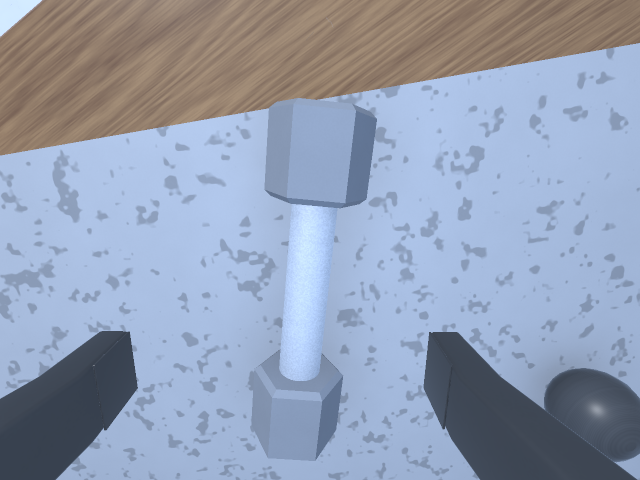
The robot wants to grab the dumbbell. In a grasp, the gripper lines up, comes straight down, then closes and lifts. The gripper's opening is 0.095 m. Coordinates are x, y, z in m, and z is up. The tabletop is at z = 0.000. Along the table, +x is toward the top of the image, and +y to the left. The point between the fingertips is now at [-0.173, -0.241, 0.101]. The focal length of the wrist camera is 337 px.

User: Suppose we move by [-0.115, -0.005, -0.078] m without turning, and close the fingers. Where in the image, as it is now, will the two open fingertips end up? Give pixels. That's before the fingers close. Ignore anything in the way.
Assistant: [230, 445] and [379, 444]

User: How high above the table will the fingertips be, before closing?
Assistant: 0.022 m

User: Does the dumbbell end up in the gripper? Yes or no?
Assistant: No

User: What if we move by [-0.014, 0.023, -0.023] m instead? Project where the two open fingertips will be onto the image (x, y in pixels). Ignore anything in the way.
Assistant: [110, 357] and [347, 357]

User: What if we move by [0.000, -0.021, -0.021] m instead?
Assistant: [217, 327] and [462, 327]

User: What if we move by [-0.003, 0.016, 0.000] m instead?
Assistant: [85, 369] and [376, 369]

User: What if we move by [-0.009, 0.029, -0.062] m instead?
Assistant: [141, 304] and [329, 304]
